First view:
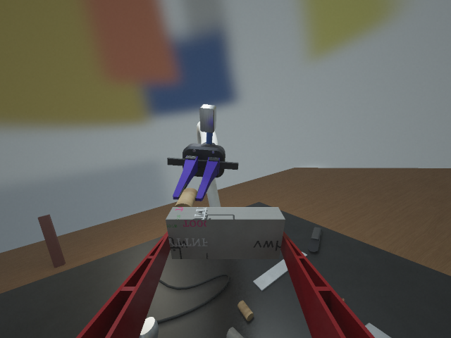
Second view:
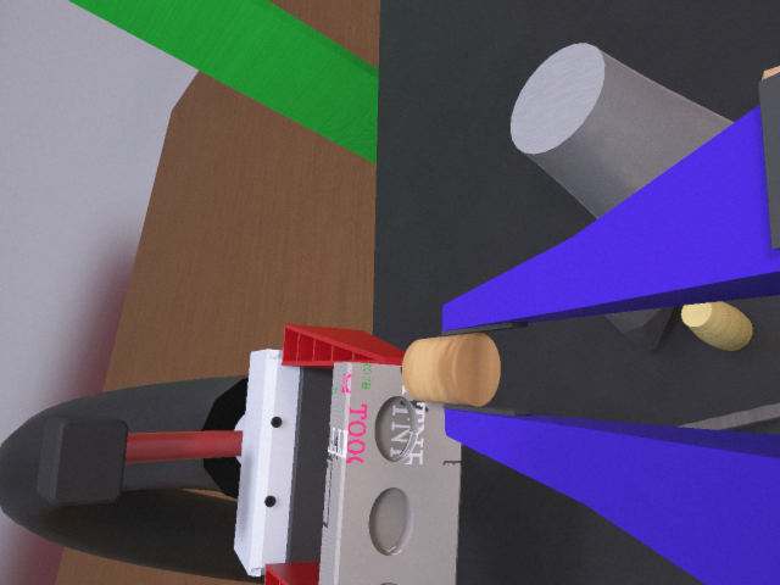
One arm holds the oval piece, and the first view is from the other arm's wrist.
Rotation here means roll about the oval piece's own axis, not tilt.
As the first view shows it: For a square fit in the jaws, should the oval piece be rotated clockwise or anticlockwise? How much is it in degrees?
clockwise, 4 deg
